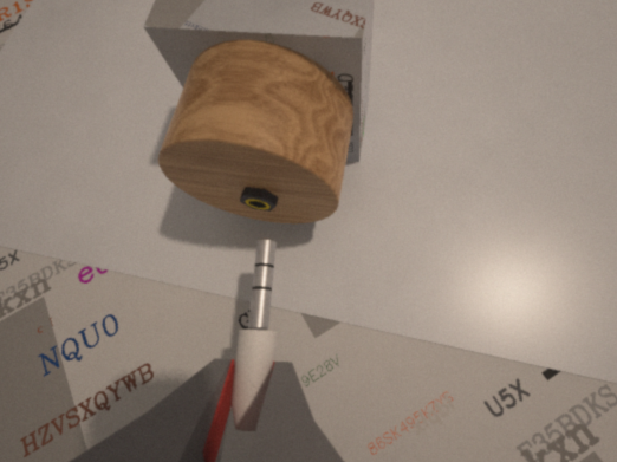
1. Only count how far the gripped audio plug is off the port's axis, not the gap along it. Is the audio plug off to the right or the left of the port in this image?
The right
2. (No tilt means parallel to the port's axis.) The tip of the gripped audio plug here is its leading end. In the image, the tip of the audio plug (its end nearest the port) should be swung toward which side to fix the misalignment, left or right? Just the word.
right
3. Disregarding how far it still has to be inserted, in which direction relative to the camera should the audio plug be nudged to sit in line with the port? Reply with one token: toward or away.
away
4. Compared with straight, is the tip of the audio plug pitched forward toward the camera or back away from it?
The tip is pitched back away from the camera.
